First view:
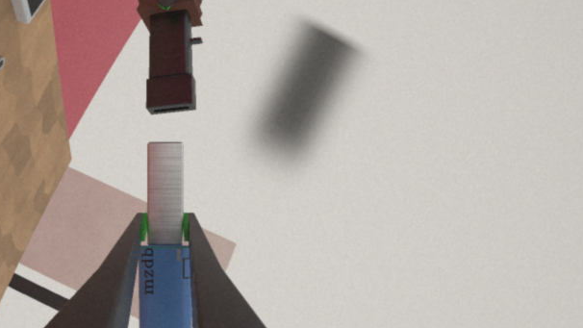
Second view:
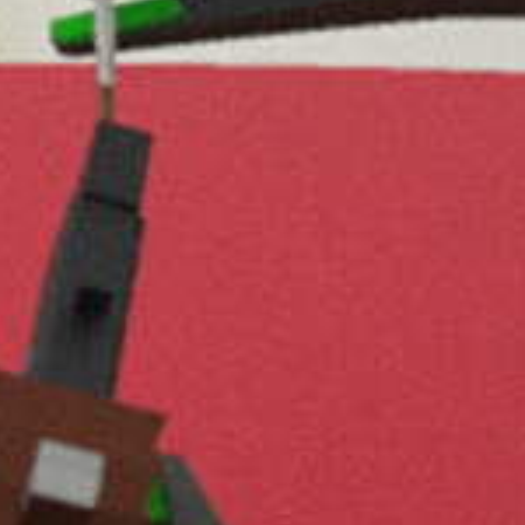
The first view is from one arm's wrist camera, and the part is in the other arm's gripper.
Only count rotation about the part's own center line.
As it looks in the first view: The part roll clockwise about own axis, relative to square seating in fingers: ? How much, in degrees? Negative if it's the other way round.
-14

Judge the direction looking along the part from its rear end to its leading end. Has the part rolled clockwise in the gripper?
Yes
